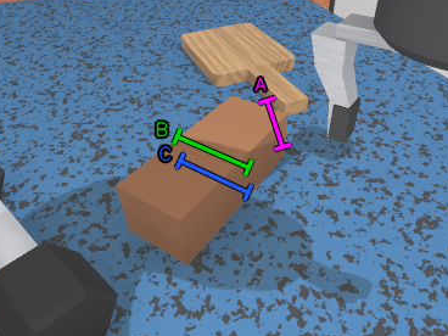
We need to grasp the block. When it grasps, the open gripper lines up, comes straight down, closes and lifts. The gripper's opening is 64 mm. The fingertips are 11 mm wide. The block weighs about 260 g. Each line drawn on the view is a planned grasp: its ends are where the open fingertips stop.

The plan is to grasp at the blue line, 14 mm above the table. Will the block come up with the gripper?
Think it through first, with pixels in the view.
Open fingertips: (180, 160) and (248, 192)
Way in: clear.
The fingers overlap it by 29 mm from their tips.
Width at the pads: 52 mm
Once gripped, the pads press on it head-on.
Weight: about 260 g
Center of mass: (213, 168), 1 mm horizontally from the middle of where it's gripped
The pads can hold that.
Answer: Yes
